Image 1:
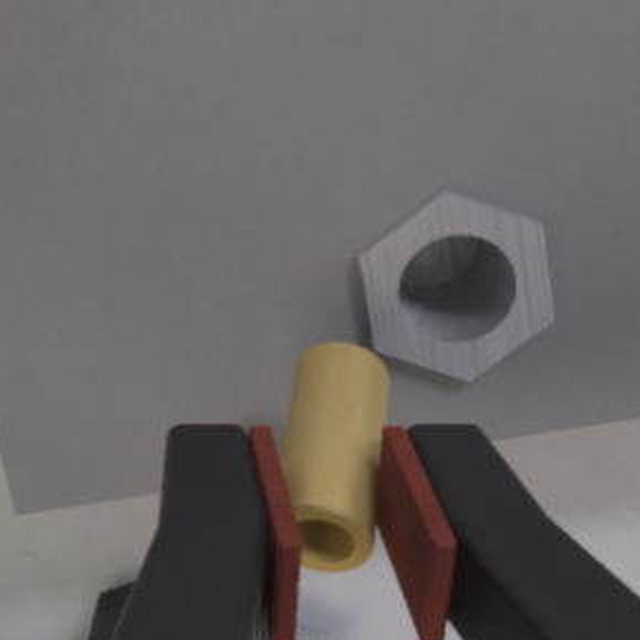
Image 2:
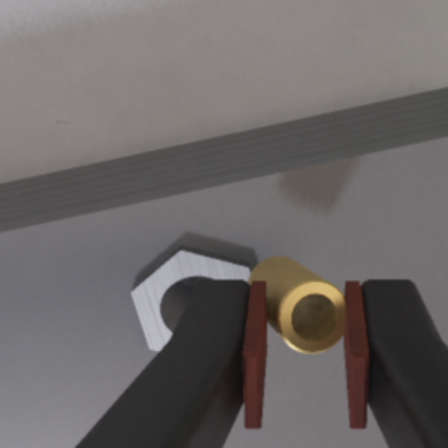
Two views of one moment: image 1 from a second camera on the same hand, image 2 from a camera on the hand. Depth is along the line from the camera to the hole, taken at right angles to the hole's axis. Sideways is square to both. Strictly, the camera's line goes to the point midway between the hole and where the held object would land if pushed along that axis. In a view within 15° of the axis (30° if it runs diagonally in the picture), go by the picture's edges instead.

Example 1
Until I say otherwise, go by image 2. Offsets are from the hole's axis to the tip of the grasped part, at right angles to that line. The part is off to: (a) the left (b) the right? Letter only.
b
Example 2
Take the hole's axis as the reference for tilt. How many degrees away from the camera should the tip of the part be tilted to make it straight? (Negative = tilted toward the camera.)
-22°
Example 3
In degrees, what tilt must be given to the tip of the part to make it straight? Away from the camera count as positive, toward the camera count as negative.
-22°
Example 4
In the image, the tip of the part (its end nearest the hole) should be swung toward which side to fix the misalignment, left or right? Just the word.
right
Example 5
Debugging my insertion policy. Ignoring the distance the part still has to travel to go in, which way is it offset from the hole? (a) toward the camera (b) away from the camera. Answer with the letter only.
a
